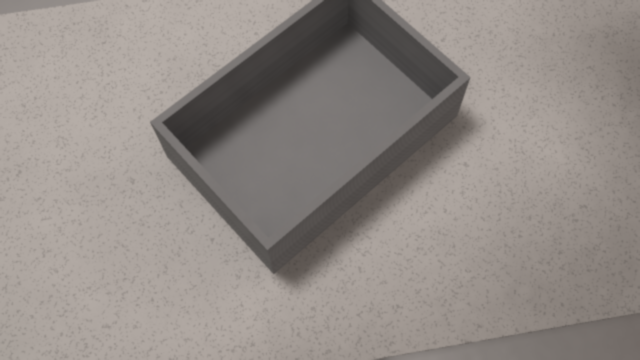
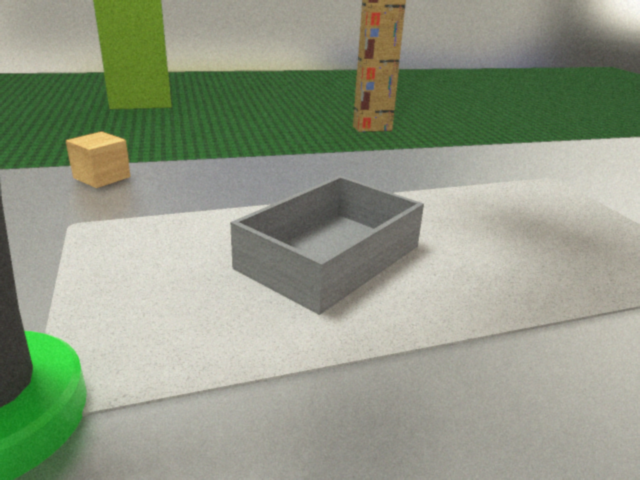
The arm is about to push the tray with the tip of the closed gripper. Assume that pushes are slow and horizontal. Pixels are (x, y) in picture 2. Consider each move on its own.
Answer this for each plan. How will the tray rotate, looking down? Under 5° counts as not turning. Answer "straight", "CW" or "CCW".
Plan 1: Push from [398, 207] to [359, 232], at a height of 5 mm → straight
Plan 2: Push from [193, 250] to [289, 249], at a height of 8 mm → CCW
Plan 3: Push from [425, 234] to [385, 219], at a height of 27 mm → CCW
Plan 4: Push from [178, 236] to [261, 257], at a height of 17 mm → CCW
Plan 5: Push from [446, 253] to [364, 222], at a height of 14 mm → CCW
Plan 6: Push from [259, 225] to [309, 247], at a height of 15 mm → CCW
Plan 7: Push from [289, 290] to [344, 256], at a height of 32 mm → CCW
